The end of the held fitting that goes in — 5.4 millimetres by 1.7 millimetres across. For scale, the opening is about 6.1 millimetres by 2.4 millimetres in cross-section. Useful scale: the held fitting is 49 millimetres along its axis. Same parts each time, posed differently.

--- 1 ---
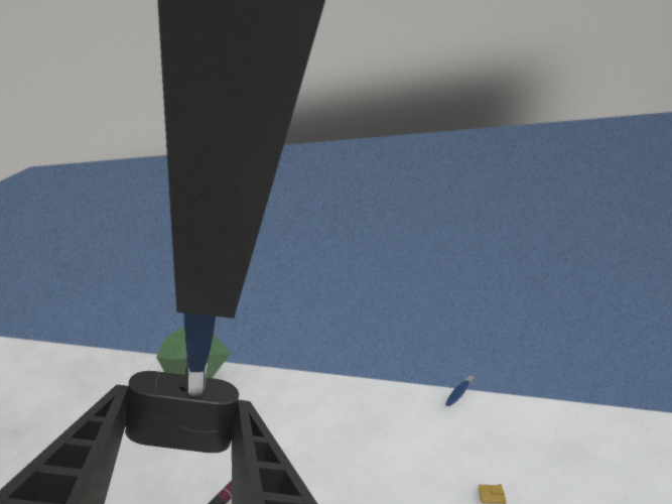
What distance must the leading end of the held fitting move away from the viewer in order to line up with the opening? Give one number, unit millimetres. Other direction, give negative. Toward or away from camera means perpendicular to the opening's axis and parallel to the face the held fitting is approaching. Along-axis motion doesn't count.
2.8

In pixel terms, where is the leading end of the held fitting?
(195, 394)

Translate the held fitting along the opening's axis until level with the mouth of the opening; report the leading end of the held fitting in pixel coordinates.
(194, 396)

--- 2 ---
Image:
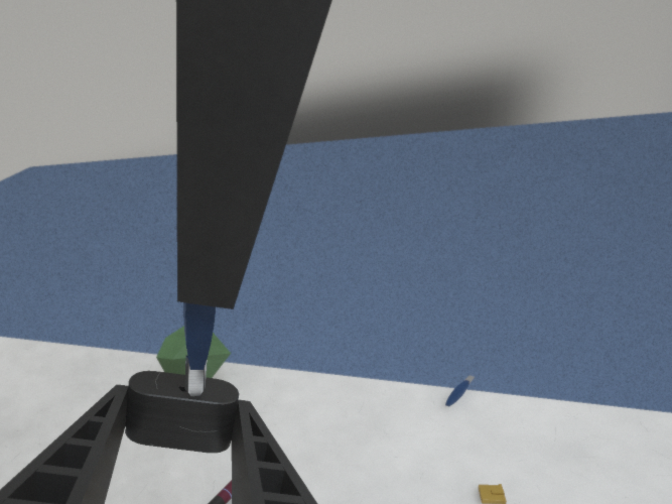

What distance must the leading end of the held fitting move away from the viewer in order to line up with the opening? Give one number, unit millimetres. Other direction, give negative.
2.9

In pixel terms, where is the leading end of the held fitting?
(195, 395)

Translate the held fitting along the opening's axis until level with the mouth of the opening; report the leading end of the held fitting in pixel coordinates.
(194, 396)

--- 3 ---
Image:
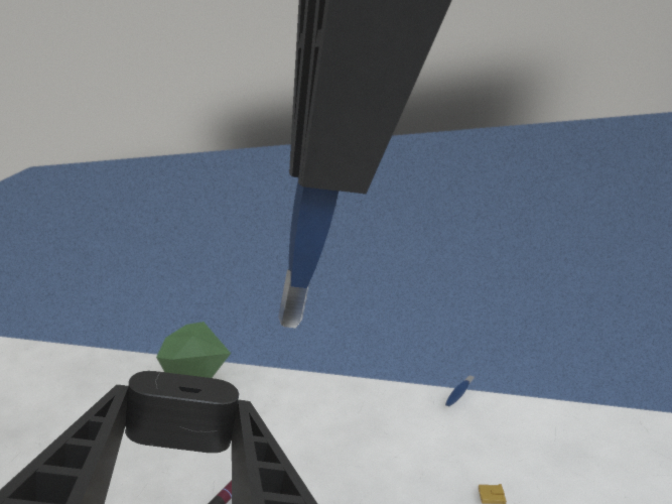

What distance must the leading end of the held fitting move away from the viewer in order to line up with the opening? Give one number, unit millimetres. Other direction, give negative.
14.3

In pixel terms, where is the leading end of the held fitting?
(289, 326)

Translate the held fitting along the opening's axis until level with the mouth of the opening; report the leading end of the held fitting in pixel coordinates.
(266, 433)
